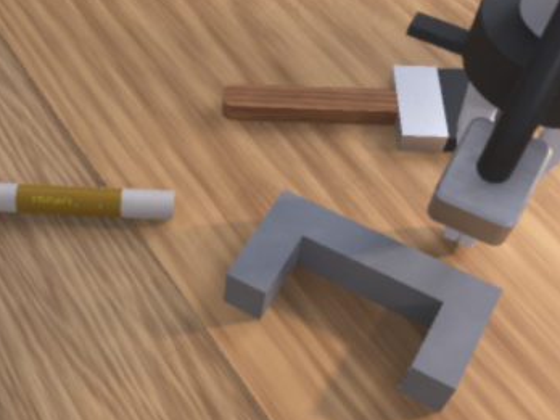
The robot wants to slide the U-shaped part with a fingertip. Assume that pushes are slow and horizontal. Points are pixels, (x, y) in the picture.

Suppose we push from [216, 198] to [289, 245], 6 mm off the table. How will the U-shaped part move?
It slides along with almost no turn.
